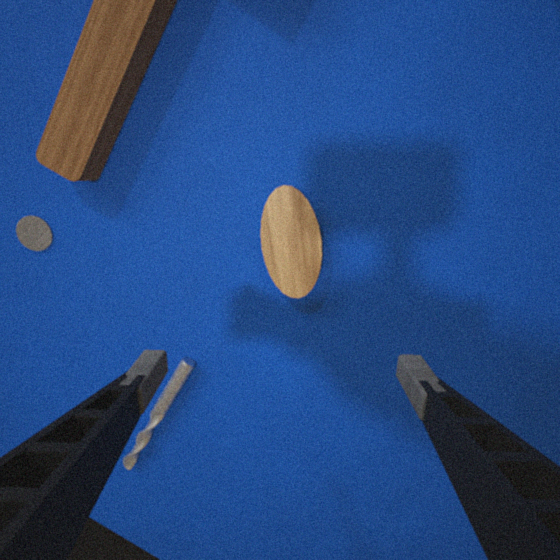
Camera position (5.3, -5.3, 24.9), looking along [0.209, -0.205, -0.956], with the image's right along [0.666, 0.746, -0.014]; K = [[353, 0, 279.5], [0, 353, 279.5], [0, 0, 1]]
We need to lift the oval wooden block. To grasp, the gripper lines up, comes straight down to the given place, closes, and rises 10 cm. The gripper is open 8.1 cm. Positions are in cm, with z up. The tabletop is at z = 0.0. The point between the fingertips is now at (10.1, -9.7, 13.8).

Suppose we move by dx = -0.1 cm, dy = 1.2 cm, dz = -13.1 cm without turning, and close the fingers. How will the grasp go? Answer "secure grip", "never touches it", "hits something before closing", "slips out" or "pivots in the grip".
secure grip

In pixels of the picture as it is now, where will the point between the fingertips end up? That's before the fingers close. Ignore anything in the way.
(295, 255)

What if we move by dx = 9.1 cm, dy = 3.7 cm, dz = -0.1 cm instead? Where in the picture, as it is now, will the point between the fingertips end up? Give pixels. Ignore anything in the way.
(510, 462)

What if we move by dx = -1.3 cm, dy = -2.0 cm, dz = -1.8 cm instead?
(223, 348)
